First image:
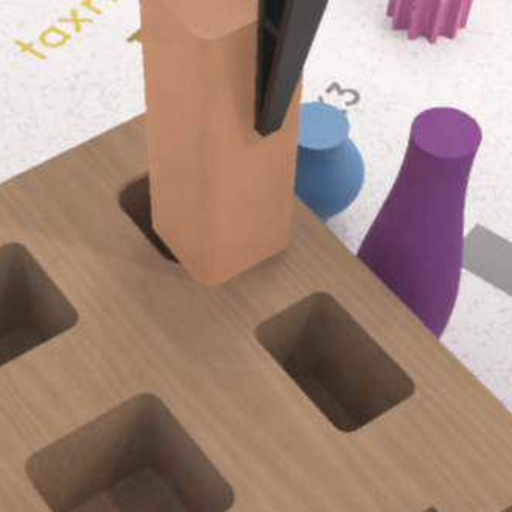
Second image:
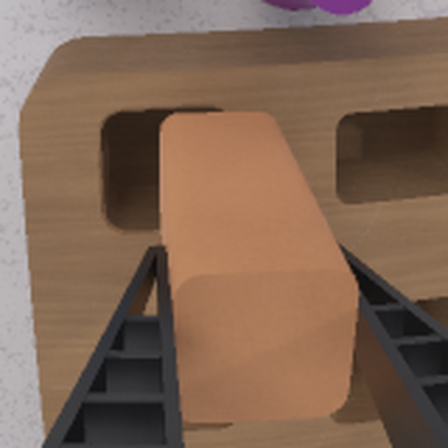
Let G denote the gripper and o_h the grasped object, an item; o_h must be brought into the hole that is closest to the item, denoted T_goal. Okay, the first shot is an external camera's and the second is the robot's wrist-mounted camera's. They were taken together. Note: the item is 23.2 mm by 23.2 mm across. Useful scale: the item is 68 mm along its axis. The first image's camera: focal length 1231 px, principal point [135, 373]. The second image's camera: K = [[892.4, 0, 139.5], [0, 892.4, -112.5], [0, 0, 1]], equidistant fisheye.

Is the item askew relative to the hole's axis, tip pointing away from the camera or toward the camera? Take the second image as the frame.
Toward
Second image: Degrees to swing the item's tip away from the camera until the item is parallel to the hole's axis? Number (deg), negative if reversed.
3
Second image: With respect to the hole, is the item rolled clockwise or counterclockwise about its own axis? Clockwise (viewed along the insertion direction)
Clockwise
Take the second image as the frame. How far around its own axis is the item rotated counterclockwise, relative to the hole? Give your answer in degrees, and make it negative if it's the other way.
-2
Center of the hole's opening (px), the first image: [190, 204]
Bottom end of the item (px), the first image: [220, 230]
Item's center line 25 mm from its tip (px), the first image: [221, 151]
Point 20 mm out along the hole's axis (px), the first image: [193, 139]
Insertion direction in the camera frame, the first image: [0.01, 0.55, 0.84]
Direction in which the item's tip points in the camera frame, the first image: [0.05, 0.52, 0.85]
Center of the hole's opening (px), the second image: [167, 171]
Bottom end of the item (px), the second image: [218, 167]
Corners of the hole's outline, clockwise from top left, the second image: [99, 112], [230, 106], [232, 227], [105, 233]
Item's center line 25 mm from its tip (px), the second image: [231, 218]
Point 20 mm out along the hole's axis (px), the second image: [170, 205]
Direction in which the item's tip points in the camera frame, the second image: [0.00, -0.04, 1.00]
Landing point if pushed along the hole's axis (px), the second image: [218, 166]
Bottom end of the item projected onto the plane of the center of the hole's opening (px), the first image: [219, 233]
